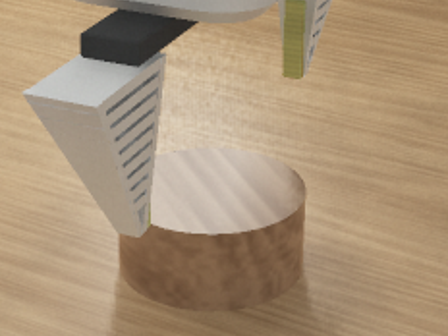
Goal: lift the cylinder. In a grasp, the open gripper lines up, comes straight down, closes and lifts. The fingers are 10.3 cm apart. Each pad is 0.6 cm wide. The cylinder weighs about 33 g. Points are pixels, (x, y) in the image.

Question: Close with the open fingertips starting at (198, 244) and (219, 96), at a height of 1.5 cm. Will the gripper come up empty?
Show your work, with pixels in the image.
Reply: Way in: a finger hits the cylinder at (208, 219).
Answer: Yes
